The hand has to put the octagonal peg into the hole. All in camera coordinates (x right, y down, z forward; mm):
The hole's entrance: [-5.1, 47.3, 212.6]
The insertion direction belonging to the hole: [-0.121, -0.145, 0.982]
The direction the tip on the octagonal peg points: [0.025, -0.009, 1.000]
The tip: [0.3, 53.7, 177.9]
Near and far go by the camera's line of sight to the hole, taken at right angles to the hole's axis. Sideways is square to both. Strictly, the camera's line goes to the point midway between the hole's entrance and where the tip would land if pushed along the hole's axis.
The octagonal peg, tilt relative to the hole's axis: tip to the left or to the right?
right
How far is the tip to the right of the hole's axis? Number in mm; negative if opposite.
1
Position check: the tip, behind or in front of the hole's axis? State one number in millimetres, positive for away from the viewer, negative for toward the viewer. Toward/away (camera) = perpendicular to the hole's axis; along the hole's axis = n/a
2
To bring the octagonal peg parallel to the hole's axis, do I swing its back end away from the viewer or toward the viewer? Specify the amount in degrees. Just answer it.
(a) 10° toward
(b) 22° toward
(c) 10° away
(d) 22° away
c
